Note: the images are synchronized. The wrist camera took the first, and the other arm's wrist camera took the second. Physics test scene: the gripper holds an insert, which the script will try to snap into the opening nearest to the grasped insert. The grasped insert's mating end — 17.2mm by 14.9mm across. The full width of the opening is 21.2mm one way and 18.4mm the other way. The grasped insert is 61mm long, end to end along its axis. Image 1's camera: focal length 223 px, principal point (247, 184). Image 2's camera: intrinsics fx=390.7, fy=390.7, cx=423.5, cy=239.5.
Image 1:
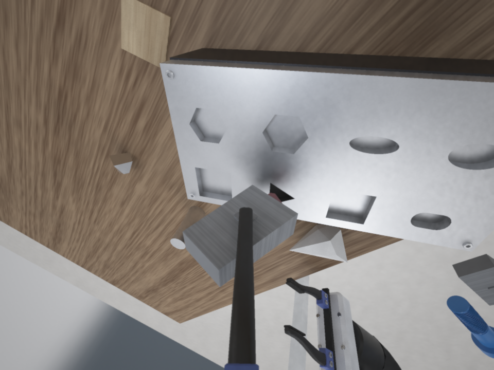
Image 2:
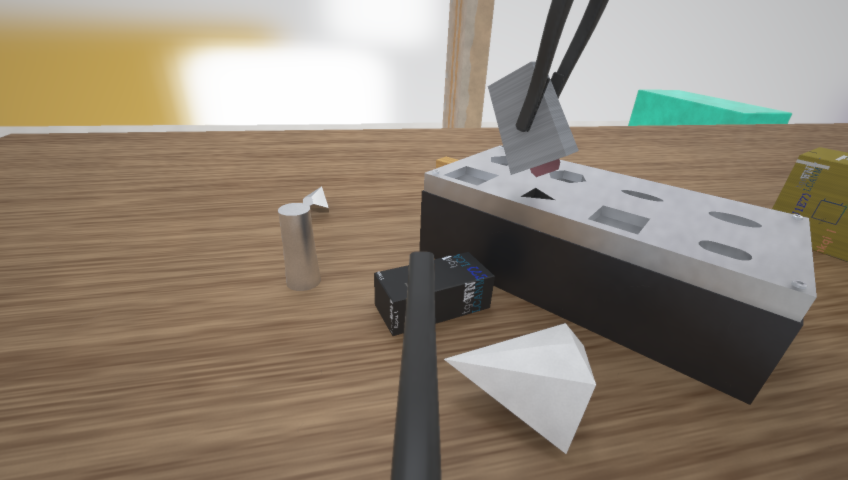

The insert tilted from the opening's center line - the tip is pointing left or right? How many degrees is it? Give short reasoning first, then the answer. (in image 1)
Tip at (278, 204)
50 mm back along its center line: (217, 246)
If it were straight, that would be at (263, 272)
The difference has a component of 51.6 px left
At about 1.98 px/mm, that's 51.6 / 1.98 = 26.1 mm
Its tail end leans asin(26.1 / 50) = 31° that way, so its tip points right
Final answer: Right, 31 degrees

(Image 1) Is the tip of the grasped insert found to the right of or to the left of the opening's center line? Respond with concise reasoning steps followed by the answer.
Tip at (278, 204), opening at (277, 195)
Gap along the axis ≈ 13.1 mm
Pushed straight in, it lands at (281, 191)
Its miss has a component of 2.3 px right
Scale that way ≈ 1.43 px/mm
Offset = 2.3 / 1.43 = 1.6 mm
Final answer: Right

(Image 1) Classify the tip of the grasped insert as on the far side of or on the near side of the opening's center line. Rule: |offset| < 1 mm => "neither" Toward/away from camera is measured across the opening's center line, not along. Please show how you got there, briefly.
Image 1: tip at (278, 204), opening at (277, 195)
Image 2: tip at (547, 173), opening at (537, 194)
Let g be the gap along the axis, d the offset away from image 1's camera, and s the offset to the right in image 1
s ≈ 1.6 mm
In image 1 it looks 5.2 mm out along the axis: 0.64 g + 0.76 d - 0.01 s = 5.2
In image 2 it looks 13.4 mm out along the axis: 0.93 g - 0.32 d - 0.16 s = 13.4
Solving: g = 13.2 mm, d = -4.3 mm
Final answer: Near side

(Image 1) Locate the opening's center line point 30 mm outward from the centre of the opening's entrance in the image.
(270, 226)

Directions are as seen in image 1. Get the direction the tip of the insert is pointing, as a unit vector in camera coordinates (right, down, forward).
[0.72, -0.39, 0.58]

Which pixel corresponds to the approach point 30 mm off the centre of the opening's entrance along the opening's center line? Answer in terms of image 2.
(546, 145)

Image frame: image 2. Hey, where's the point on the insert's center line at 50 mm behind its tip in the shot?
(520, 91)

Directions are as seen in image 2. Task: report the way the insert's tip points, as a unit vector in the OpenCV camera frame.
[0.34, 0.93, 0.11]

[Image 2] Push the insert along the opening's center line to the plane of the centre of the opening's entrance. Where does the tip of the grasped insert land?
(542, 193)
